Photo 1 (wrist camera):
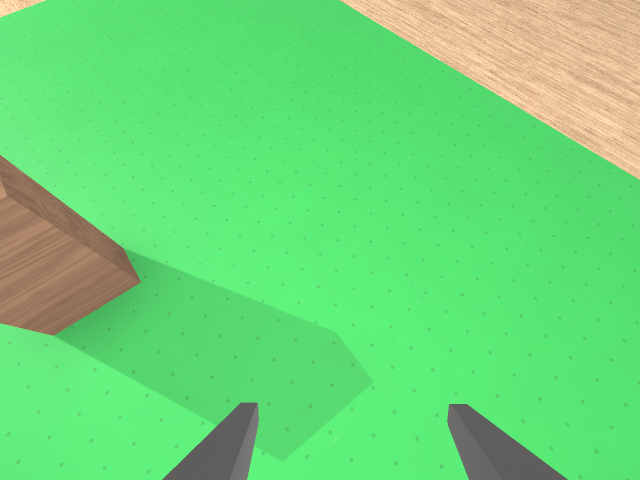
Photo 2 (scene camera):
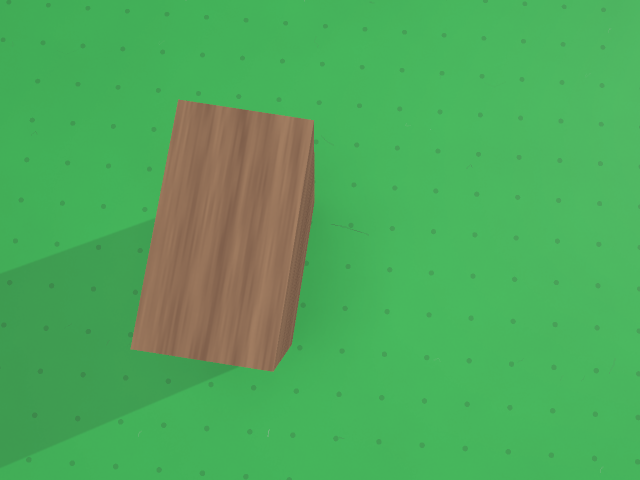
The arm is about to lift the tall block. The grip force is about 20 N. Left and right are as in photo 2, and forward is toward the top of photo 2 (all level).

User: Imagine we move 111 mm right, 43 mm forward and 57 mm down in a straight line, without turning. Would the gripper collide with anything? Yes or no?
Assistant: No
